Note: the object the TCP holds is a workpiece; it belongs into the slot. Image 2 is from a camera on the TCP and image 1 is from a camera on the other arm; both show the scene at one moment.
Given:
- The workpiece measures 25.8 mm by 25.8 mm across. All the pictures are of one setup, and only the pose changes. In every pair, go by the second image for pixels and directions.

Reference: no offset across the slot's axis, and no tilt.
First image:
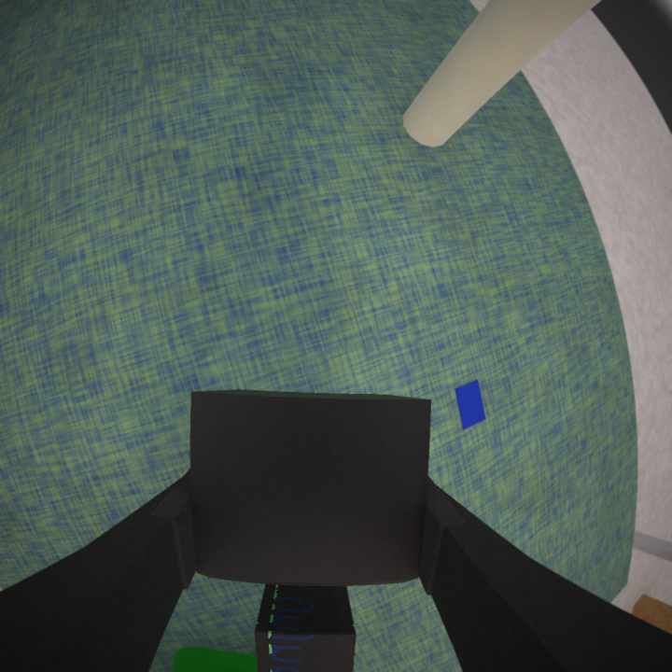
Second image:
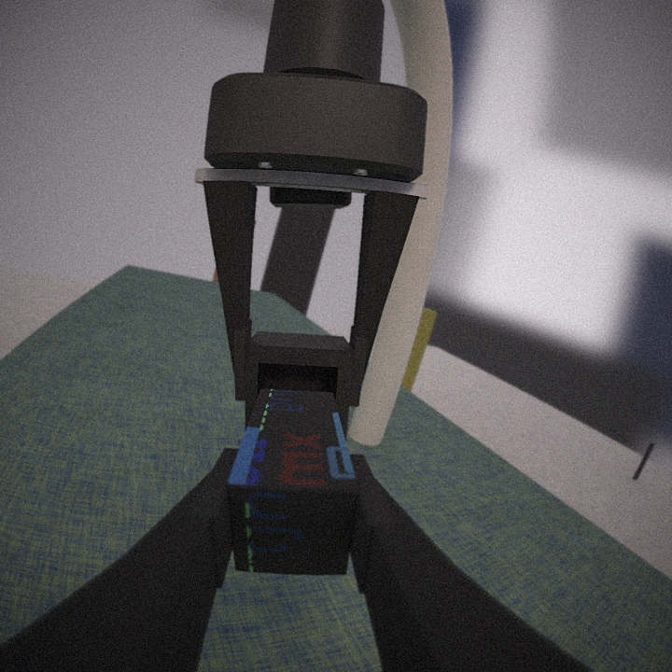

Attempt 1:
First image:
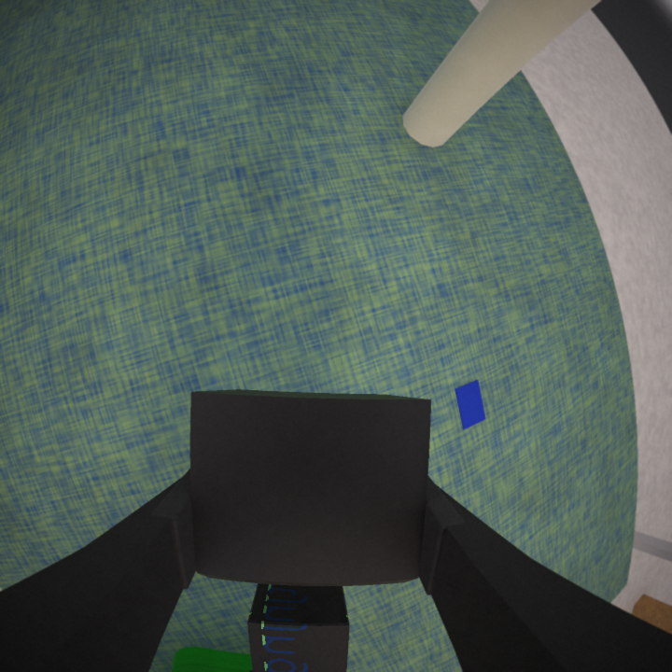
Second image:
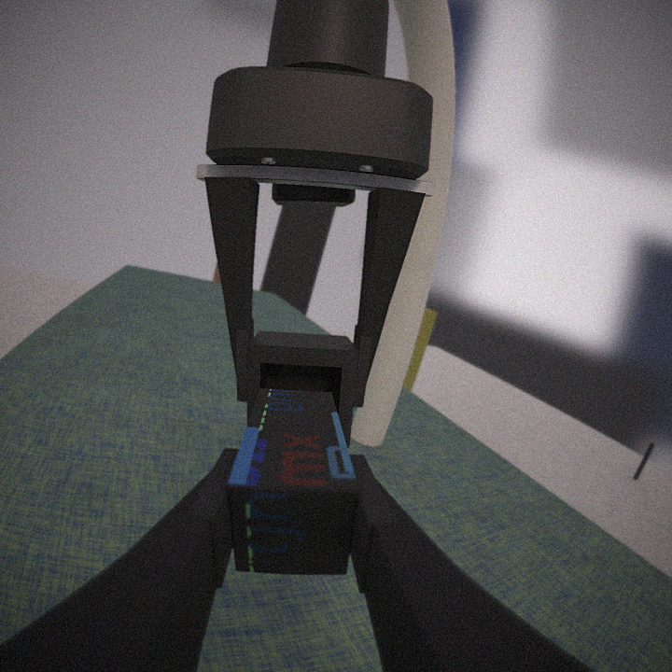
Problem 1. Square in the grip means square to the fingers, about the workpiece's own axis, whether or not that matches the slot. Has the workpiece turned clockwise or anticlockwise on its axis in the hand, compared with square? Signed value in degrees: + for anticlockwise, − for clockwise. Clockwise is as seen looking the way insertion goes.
0
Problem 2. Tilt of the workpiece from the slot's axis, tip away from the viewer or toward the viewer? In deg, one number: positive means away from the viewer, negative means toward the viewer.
0
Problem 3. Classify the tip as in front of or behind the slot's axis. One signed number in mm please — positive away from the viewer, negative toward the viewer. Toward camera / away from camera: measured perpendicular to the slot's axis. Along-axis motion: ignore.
1
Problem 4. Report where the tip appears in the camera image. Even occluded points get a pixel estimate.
(294, 422)
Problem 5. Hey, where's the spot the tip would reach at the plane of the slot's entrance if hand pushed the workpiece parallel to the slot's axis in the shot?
(295, 405)
